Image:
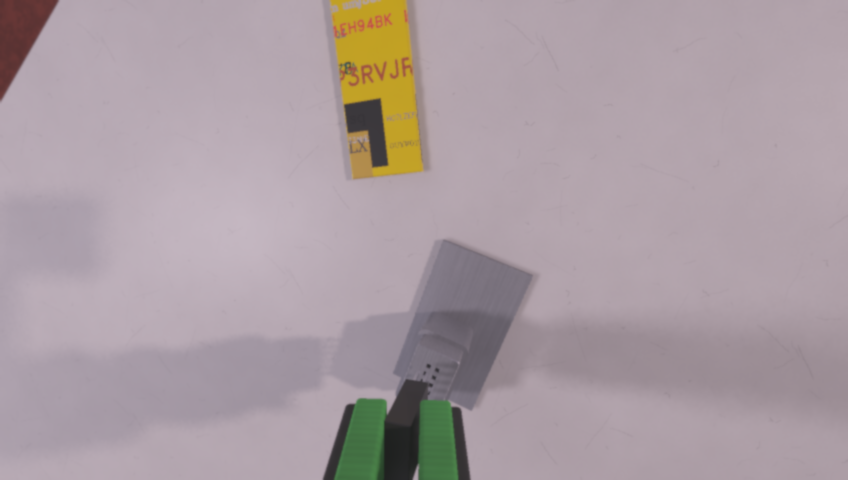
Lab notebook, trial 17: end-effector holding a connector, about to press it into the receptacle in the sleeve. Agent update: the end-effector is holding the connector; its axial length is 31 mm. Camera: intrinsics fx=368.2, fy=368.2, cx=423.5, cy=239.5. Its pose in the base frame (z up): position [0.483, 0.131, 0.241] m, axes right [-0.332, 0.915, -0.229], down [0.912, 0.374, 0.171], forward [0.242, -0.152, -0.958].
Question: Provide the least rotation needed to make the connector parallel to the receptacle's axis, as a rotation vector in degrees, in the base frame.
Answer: [0, -1, 0]
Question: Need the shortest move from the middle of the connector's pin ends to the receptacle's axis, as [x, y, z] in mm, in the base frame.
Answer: [0.6, 0.0, 0.0]
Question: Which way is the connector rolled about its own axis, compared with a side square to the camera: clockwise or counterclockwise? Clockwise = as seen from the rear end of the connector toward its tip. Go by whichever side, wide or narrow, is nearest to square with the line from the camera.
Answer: Counterclockwise
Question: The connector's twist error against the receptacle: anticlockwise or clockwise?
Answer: The twist error is anticlockwise.
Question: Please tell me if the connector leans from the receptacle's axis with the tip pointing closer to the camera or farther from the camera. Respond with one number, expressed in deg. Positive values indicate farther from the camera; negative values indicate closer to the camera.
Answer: -1
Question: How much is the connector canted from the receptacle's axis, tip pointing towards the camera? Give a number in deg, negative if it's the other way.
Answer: 1
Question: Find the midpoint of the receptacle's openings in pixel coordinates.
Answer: (425,387)
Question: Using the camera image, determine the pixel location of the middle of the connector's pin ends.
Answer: (422,394)
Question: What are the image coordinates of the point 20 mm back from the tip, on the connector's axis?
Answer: (407,430)
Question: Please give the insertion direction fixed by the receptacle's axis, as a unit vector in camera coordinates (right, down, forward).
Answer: [0.23, -0.17, 0.96]
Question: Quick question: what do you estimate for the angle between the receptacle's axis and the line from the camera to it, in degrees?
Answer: 34
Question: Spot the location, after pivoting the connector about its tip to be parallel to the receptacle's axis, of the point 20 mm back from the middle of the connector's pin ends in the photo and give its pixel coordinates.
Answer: (407,430)
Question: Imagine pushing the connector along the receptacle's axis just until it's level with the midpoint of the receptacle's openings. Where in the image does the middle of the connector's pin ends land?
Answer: (425,386)
